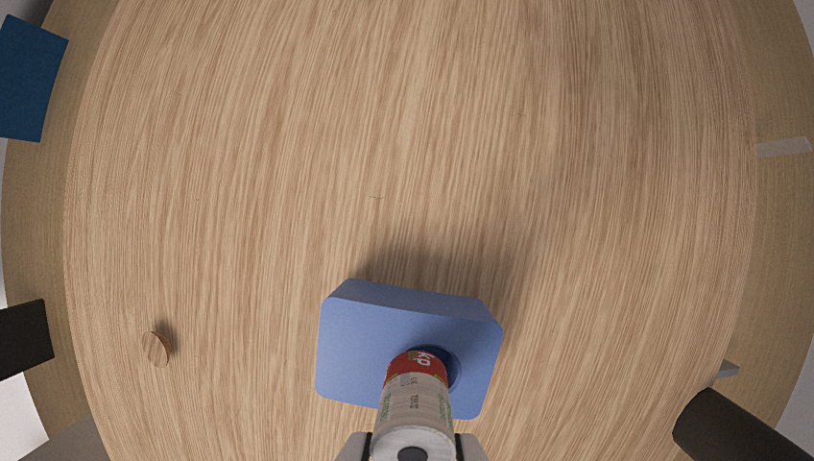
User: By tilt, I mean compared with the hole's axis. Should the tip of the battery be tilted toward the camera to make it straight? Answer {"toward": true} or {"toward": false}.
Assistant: {"toward": false}

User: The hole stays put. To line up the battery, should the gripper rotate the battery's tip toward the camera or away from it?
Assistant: Rotate the tip 2° away from the camera.

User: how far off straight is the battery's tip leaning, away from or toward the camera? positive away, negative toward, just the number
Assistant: -2°

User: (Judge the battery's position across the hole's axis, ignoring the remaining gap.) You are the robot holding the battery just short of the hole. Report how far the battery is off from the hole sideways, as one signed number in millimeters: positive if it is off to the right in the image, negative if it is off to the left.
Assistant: -6.4 mm

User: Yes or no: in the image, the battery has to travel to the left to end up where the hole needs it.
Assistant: No
